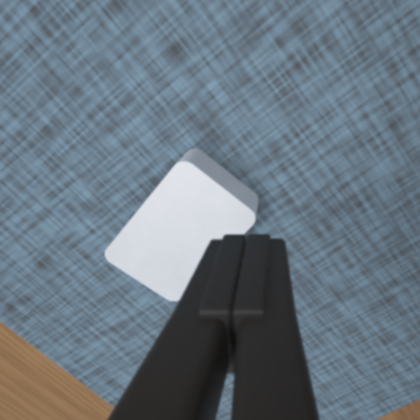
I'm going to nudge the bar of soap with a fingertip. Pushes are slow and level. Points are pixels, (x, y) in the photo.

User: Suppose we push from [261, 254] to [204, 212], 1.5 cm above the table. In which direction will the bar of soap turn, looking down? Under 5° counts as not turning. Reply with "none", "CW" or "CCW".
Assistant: CCW
